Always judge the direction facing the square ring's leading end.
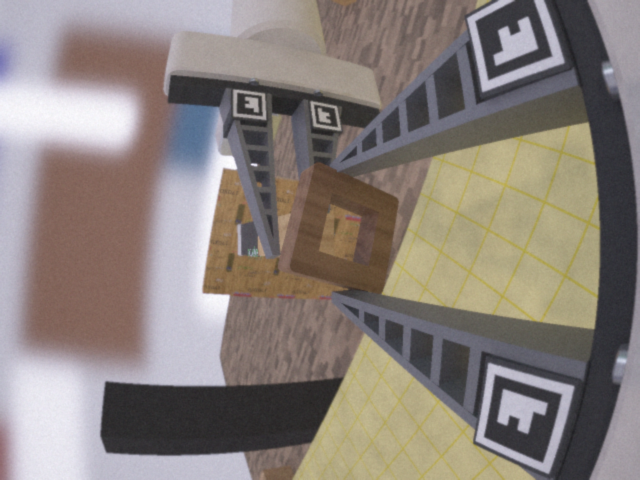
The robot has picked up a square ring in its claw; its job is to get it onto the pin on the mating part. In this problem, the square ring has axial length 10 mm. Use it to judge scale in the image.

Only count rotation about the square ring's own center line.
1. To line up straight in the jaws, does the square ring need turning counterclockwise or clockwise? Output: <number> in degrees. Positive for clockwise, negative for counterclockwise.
17
